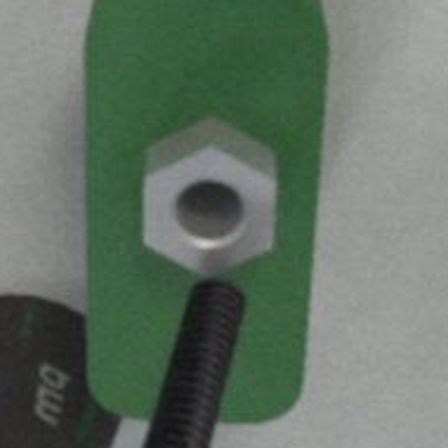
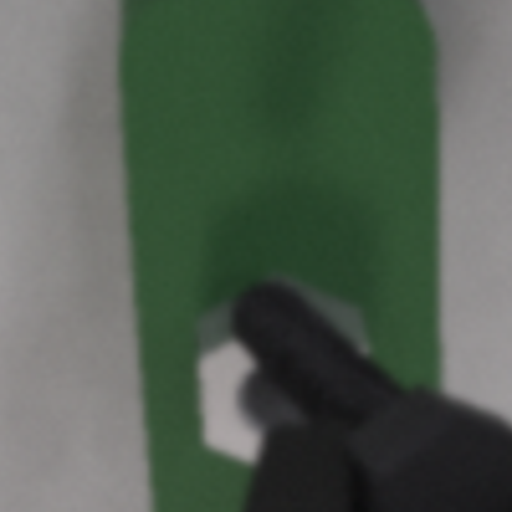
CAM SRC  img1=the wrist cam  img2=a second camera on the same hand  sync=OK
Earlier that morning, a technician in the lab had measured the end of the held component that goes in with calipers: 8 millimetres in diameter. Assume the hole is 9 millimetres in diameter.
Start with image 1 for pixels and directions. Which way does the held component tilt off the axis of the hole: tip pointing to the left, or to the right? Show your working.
Tip at (218, 296)
20 mm back along its center line: (186, 410)
If it were straight, that would be at (218, 386)
The difference has a component of 32.1 px to the left
At about 8.27 px/mm, that's 32.1 / 8.27 = 3.9 mm
Its rear end leans asin(3.9 / 20) = 11° that way, so its tip points to the right
=> right
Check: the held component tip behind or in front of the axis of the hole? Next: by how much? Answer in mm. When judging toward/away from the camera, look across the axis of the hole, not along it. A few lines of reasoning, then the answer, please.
Image 1: tip at (218, 296), hole at (209, 213)
Image 2: tip at (267, 317), hole at (286, 397)
Let g be the gap along the axis, d the offset away from image 1's camera, and s the offset to the right in image 1
s ≈ 1.4 mm
In image 1 it looks 11.0 mm out along the axis: 0.48 g + 0.87 d - 0.01 s = 11.0
In image 2 it looks -8.1 mm out along the axis: 0.5 g - 0.86 d - 0.05 s = -8.1
Solving: g = 2.9 mm, d = 11.0 mm
=> 11.0 mm behind
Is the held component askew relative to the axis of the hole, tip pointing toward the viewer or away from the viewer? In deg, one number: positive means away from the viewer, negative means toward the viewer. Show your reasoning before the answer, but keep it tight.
Tip at (218, 296)
20 mm back along its center line: (186, 410)
If it were straight, that would be at (218, 386)
The difference has a component of 28.5 px away from the viewer
At about 6.73 px/mm, that's 28.5 / 6.73 = 4.2 mm
Its rear end leans asin(4.2 / 20) = 12° that way, so its tip points toward the viewer
=> -12
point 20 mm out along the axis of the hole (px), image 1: (207, 295)
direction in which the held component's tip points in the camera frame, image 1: [0.24, -0.61, 0.76]
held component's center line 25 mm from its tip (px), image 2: (335, 385)
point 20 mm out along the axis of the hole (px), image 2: (302, 502)
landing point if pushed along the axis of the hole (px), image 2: (265, 304)
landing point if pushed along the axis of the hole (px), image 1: (218, 284)
